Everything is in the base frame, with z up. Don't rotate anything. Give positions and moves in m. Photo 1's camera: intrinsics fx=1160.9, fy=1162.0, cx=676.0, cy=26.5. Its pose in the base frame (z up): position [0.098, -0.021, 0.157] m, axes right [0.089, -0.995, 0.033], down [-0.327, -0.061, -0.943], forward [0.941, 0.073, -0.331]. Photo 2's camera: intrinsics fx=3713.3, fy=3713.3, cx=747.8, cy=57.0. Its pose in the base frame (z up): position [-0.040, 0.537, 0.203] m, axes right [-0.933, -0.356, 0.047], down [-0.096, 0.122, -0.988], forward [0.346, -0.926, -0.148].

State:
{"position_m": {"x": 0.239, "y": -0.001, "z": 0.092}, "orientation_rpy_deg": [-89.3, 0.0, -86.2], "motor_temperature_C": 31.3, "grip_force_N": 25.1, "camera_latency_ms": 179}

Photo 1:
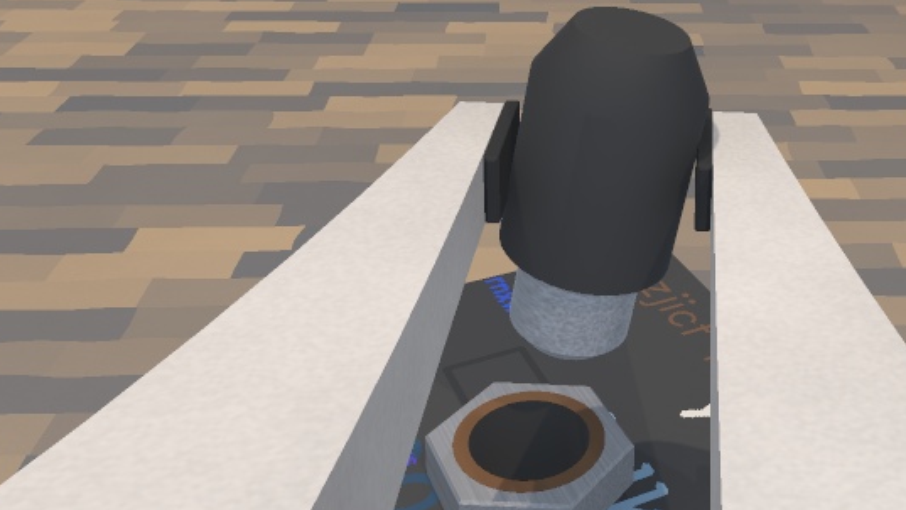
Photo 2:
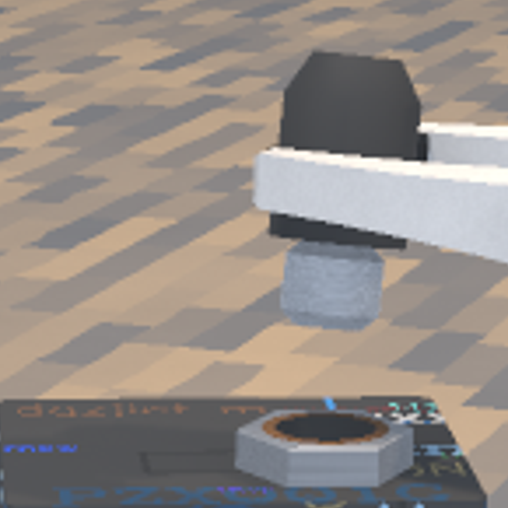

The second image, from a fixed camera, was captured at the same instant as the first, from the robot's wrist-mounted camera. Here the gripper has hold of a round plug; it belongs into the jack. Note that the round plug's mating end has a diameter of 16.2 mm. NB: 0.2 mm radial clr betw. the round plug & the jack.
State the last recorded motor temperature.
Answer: 31.3 C
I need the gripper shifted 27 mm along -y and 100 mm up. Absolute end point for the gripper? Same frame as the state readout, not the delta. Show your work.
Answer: Now at {"x": 0.239, "y": -0.001, "z": 0.092}
Move by {"x": 0.000, "y": -0.027, "z": 0.100}
x: 0.239 + 0.000 = 0.239
y: -0.001 - 0.027 = -0.028
z: 0.092 + 0.100 = 0.192
Answer: {"x": 0.239, "y": -0.028, "z": 0.192}
